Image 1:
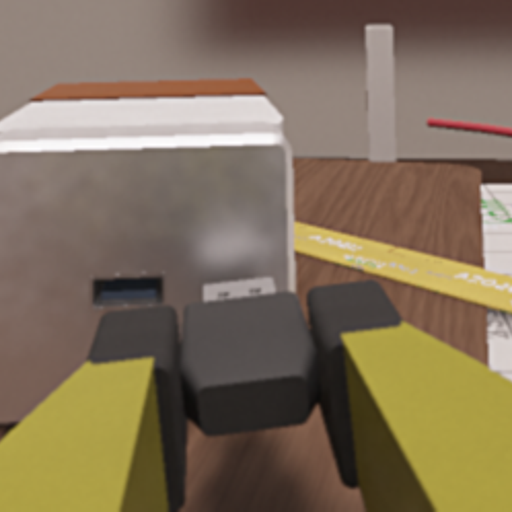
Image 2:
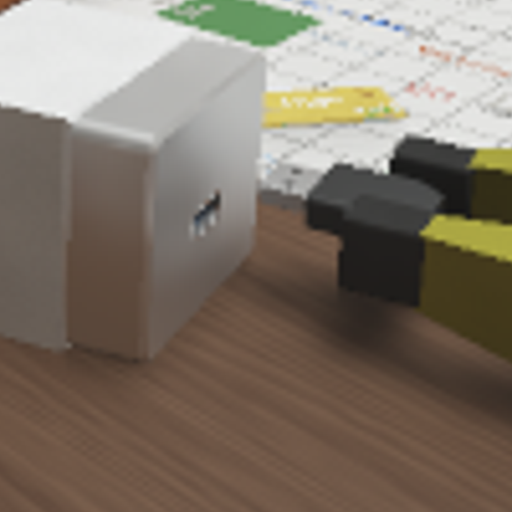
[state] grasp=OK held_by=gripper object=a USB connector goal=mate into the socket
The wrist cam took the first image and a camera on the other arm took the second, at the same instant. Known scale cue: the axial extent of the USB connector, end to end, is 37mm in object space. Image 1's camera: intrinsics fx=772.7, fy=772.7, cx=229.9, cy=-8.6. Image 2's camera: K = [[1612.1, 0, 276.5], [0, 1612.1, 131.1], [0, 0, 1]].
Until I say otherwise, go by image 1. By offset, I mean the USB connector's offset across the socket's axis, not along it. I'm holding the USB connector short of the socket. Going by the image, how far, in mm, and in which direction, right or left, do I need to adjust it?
19 mm, left
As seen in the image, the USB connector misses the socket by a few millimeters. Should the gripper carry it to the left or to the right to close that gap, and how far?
To the left, 19 mm
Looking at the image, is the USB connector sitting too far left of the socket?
No
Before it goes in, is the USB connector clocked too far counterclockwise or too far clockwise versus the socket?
counterclockwise
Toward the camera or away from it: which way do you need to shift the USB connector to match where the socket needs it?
Away
